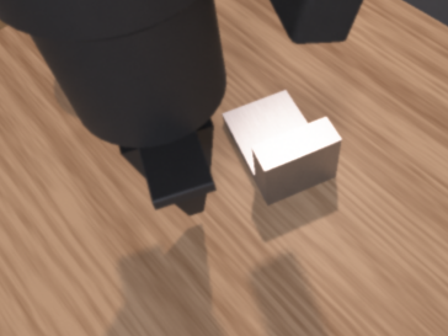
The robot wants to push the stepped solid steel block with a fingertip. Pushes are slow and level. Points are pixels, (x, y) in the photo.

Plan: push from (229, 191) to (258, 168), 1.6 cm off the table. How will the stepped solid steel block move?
It slides along with almost no turn.
